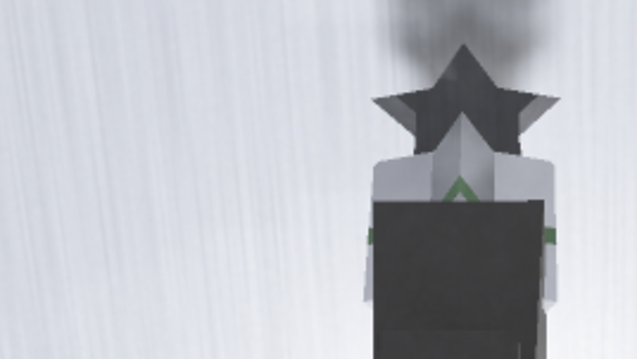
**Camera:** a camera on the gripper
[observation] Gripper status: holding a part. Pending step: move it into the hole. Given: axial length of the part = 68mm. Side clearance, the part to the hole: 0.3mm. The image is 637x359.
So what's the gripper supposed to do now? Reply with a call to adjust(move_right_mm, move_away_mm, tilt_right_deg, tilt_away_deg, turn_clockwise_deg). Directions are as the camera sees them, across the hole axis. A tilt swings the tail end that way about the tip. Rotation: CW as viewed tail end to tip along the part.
adjust(0.0, 0.0, 0, 0, 0)
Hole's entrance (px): (466, 123)
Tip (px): (464, 182)
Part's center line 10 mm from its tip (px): (461, 289)
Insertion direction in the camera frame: [0.06, -0.47, 0.88]
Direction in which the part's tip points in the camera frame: [0.06, -0.47, 0.88]
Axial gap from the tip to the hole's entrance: 6.1 mm
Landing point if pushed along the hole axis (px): (466, 123)
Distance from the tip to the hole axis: 0.0 mm
